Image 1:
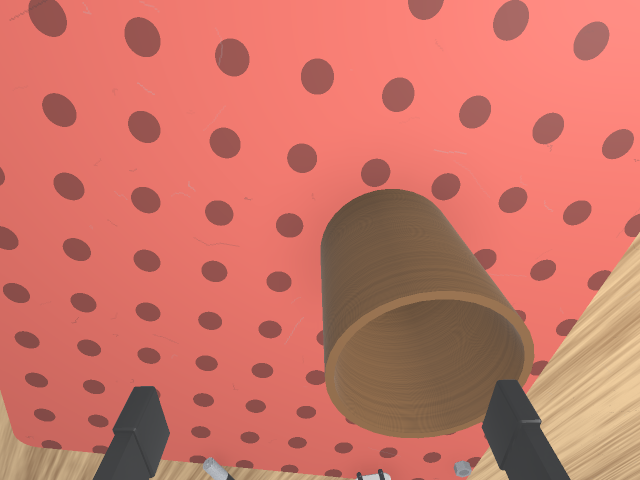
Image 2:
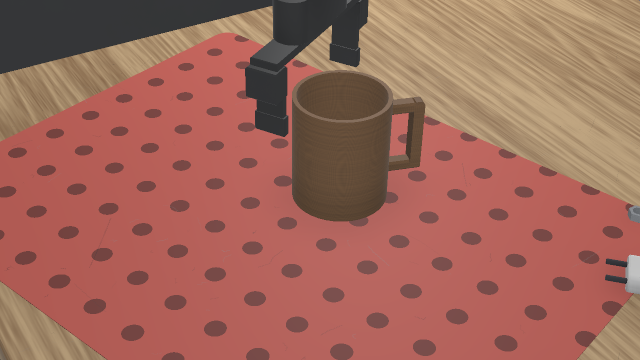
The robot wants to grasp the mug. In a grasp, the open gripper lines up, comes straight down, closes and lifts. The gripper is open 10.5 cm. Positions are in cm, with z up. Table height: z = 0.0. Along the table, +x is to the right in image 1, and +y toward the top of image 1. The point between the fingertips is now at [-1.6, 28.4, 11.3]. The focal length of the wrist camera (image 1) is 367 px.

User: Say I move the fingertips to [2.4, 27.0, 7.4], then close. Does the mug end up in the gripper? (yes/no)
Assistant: yes
